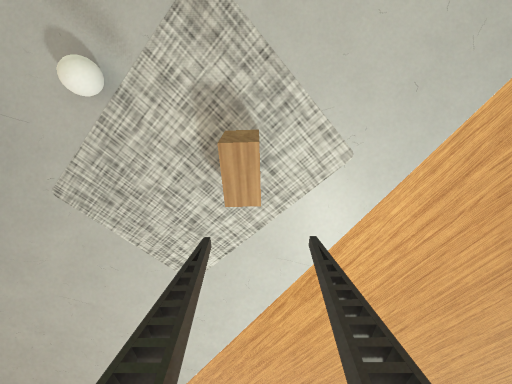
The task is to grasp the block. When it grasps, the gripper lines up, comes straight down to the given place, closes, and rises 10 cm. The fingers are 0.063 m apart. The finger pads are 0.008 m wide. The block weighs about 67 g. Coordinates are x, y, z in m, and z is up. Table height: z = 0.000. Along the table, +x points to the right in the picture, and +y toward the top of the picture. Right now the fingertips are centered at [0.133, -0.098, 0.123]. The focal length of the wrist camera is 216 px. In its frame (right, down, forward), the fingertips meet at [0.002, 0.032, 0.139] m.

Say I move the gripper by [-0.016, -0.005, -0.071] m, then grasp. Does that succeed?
No.

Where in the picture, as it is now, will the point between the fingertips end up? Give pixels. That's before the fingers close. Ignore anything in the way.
[241, 195]

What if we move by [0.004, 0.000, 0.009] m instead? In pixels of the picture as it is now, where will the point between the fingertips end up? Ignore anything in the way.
[265, 251]

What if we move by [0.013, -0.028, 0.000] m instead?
[278, 271]

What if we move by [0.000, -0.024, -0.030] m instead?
[259, 238]

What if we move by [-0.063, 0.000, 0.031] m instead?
[138, 280]
